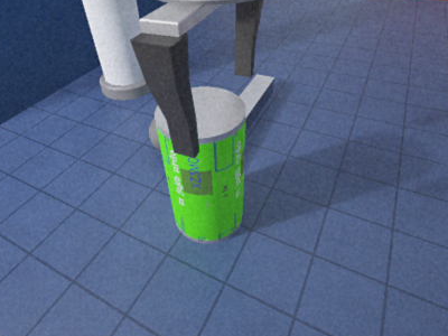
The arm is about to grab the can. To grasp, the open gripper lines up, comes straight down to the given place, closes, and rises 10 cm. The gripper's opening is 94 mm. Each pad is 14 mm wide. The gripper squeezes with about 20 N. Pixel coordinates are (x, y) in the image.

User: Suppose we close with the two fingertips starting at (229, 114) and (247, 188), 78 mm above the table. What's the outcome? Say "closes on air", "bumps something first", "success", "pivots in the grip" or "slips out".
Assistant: slips out
